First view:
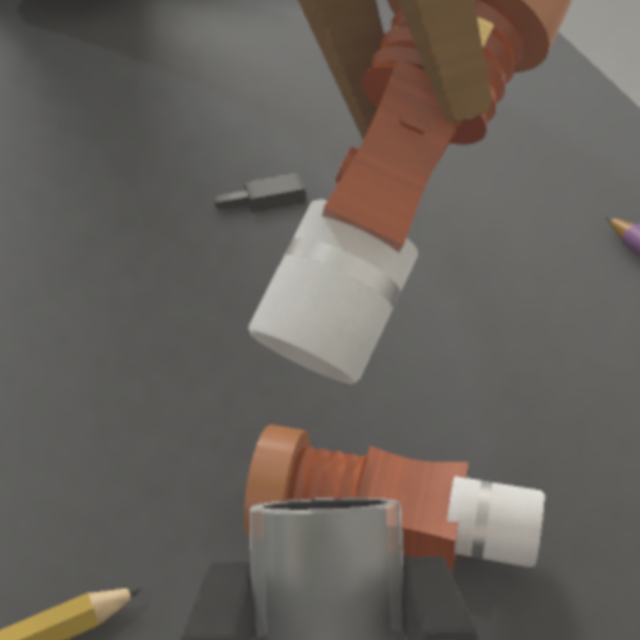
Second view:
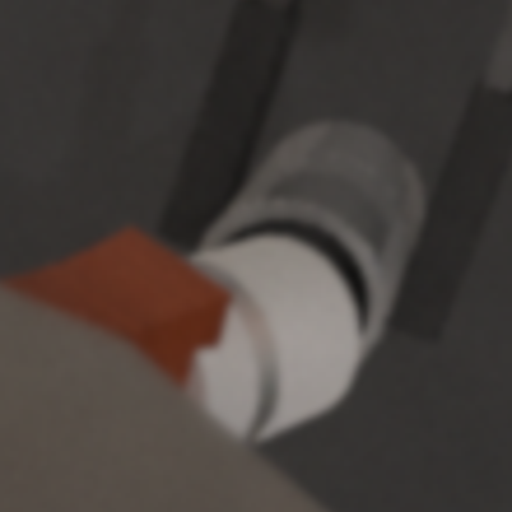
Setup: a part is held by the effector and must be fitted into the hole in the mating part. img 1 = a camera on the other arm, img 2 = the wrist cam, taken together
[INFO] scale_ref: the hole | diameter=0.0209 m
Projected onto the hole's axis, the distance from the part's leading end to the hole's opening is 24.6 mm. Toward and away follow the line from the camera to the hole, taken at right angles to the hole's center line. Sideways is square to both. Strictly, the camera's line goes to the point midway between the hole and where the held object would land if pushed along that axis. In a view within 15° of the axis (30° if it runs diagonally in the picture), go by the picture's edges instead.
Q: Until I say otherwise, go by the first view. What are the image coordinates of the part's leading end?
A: [301, 357]

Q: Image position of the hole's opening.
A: [324, 504]

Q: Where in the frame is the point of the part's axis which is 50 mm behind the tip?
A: [424, 105]

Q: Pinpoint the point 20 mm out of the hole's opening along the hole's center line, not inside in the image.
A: [320, 386]

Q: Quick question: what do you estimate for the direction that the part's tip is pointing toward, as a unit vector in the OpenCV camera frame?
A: [-0.43, 0.88, -0.21]

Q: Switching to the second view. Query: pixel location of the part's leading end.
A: [289, 325]

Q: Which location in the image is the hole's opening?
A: [286, 297]

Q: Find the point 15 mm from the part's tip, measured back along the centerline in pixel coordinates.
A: [196, 359]

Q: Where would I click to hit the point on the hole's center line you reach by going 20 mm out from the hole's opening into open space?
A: [250, 360]

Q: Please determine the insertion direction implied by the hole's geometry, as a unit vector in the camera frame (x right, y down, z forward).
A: [0.30, -0.24, 0.92]

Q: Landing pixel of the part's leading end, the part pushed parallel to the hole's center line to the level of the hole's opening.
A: [329, 250]

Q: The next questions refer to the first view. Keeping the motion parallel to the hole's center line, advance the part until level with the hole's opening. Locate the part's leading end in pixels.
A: [306, 508]

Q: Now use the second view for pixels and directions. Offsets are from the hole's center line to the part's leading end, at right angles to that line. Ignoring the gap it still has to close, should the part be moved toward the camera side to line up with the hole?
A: No

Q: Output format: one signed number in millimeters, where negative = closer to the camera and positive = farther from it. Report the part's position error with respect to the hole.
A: -8.6

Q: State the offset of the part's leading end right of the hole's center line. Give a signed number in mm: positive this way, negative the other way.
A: 1.8

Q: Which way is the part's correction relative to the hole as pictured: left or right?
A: Left

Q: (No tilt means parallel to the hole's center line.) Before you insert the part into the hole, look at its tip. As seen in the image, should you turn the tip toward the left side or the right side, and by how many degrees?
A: The left side, 26 degrees
